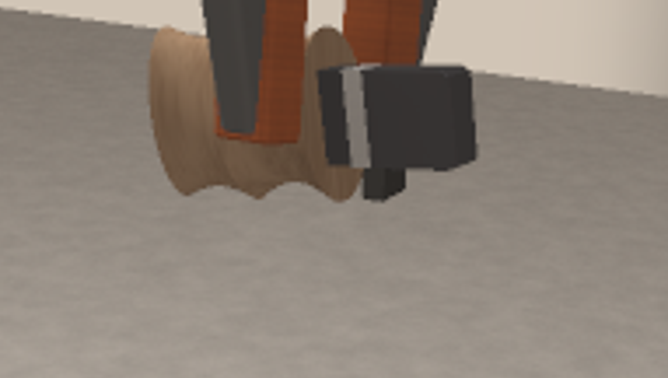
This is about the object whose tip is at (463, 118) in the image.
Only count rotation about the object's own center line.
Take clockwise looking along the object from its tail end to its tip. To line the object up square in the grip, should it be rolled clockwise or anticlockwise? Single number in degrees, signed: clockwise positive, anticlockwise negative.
-9
